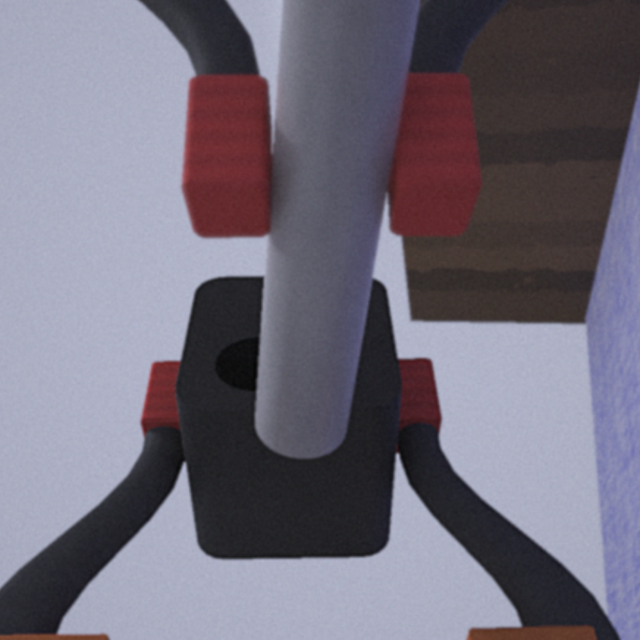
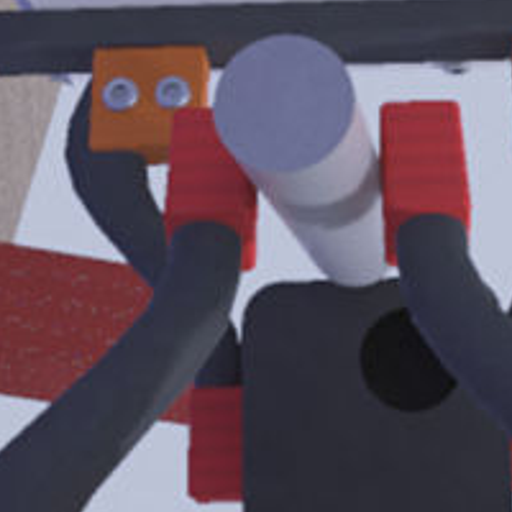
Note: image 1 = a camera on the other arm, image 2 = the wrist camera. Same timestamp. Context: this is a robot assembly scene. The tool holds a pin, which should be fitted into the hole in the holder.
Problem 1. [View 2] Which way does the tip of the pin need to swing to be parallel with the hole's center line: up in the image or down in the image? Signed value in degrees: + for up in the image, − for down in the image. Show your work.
Tip at (354, 237)
50 mm back along its center line: (302, 139)
If it were straight, that would be at (353, 156)
The difference has a component of 18.0 px up in the image
At about 10.1 px/mm, that's 18.0 / 10.1 = 1.8 mm
Its rear end leans asin(1.8 / 50) = 2° that way, so its tip points down in the image
Answer: 2

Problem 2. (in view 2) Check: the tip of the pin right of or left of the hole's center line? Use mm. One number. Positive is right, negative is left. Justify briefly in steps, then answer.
Tip at (354, 237), hole at (411, 358)
Gap along the axis ≈ 1.8 mm
Pushed straight in, it lands at (354, 240)
Its miss has a component of 55.8 px left
Scale that way ≈ 7.58 px/mm
Offset = 55.8 / 7.58 = 7.4 mm
Answer: -7.4

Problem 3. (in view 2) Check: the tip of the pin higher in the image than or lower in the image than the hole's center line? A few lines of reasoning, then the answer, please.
Tip at (354, 237), hole at (411, 358)
Gap along the axis ≈ 1.8 mm
Pushed straight in, it lands at (354, 240)
Its miss has a component of 118.7 px up in the image
Scale that way ≈ 7.66 px/mm
Offset = 118.7 / 7.66 = 15.5 mm
Answer: higher

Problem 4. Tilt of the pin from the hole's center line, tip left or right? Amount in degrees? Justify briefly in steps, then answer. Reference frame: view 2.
Tip at (354, 237)
50 mm back along its center line: (302, 139)
If it were straight, that would be at (353, 156)
The difference has a component of 51.2 px left
At about 10.33 px/mm, that's 51.2 / 10.33 = 5.0 mm
Its rear end leans asin(5.0 / 50) = 6° that way, so its tip points right
Answer: 6 degrees right
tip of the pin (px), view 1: (301, 423)
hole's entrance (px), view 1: (257, 362)
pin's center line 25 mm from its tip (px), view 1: (318, 275)
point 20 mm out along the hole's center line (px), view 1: (251, 252)
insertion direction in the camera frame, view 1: [0.00, 0.81, 0.59]
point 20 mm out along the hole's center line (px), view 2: (418, 346)
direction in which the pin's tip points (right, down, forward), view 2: [0.10, 0.32, 0.94]
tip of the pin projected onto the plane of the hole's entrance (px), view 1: (301, 433)
